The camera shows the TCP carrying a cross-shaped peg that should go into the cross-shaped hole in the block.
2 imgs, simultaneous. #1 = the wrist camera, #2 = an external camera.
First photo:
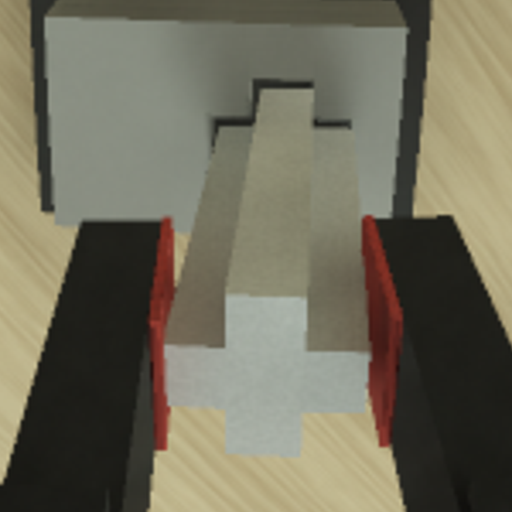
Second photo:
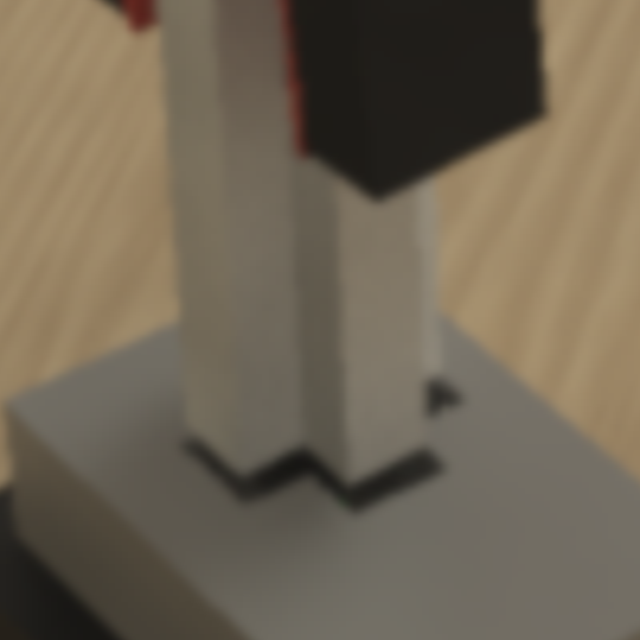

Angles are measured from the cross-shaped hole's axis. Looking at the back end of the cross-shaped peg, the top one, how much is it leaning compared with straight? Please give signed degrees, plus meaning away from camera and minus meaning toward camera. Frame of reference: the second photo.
-3.0°
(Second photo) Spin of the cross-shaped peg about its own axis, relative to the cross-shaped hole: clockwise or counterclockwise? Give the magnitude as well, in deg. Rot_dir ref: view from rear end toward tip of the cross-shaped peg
counterclockwise, 1.4°
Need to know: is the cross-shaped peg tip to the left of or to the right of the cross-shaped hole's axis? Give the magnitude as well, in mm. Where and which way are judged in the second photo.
left, 1 mm
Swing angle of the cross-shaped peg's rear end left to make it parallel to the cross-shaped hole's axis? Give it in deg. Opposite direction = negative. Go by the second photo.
0.2
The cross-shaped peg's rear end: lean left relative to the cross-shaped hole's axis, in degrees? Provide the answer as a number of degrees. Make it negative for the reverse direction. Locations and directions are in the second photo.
-0.2
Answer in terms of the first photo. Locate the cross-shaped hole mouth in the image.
(278,146)
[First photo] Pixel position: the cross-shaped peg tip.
(286,151)
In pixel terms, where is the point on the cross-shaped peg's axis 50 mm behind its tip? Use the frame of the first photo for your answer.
(271,309)
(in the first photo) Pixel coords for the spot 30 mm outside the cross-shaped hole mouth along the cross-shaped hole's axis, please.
(278,232)
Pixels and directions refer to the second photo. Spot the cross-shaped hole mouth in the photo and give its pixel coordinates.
(324,422)
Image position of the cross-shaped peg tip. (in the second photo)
(314,398)
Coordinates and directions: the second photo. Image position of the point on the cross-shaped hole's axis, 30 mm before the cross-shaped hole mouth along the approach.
(311,170)
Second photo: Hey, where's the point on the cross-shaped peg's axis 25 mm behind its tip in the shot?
(304,197)
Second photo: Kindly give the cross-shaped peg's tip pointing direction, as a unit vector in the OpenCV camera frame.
[0.05, 0.75, 0.66]
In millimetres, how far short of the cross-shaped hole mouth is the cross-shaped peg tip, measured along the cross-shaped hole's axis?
2 mm
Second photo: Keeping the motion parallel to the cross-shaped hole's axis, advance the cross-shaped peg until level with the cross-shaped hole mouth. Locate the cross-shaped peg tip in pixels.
(314,415)
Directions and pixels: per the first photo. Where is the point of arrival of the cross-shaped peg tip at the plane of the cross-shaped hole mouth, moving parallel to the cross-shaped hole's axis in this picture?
(286,146)
